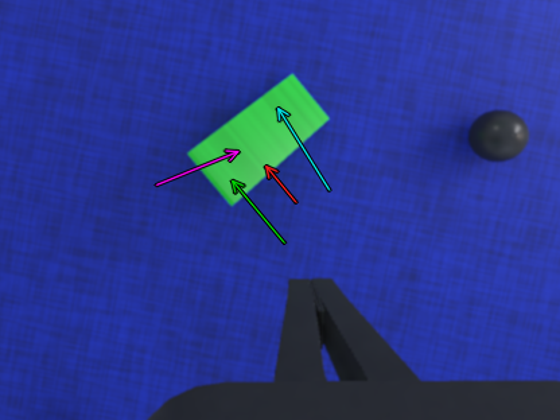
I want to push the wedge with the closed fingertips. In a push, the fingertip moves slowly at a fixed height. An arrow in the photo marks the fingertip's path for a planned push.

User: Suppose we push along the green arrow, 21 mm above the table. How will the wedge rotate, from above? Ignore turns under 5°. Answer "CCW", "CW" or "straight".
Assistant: CW
